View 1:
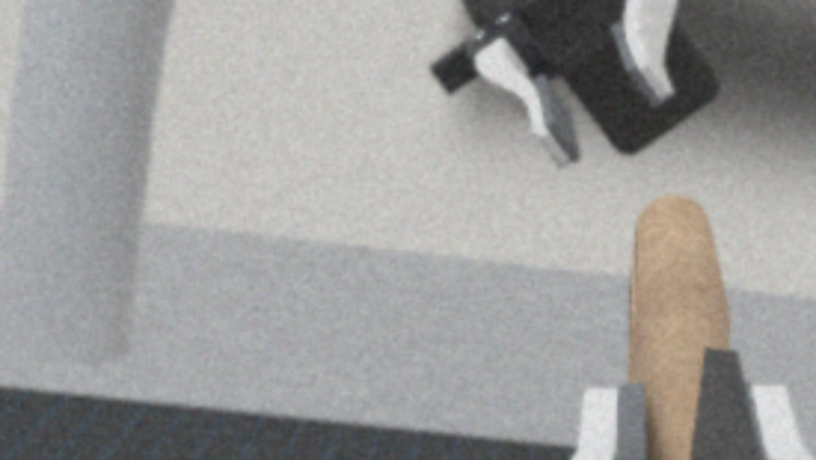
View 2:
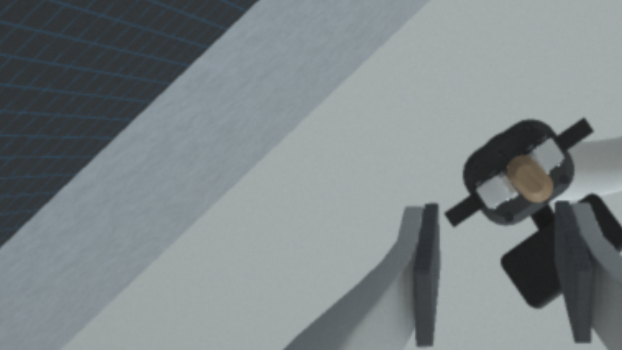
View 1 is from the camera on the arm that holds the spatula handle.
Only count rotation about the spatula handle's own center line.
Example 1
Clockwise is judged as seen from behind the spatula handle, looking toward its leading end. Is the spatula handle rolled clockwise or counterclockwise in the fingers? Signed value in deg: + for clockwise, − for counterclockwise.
8
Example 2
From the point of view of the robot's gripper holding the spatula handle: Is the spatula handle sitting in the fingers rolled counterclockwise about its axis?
No
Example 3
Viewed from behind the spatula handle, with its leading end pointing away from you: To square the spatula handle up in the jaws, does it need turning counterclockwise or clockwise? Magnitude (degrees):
8 degrees counterclockwise
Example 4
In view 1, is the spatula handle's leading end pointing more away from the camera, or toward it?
Away
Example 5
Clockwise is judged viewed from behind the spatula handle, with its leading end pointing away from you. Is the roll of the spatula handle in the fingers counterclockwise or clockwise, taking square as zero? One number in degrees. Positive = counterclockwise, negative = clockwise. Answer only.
-8
